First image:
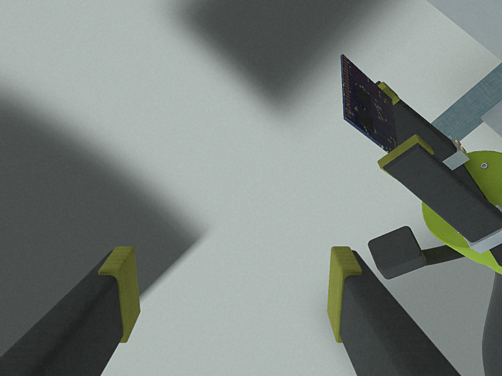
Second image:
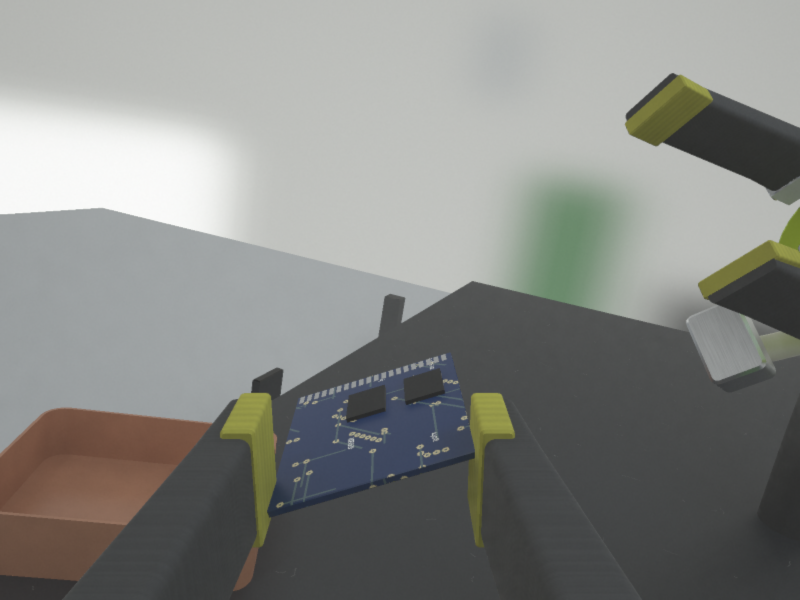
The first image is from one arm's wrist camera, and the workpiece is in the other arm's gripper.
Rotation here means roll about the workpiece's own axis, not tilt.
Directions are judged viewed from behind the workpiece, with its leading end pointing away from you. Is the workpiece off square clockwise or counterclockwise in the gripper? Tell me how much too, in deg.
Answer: Counterclockwise, 18 degrees
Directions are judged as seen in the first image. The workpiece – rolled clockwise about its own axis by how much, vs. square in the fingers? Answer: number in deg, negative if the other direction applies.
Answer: 18
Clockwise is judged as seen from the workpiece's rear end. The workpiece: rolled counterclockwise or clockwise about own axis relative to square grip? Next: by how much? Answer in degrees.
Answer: Counterclockwise, 18 degrees
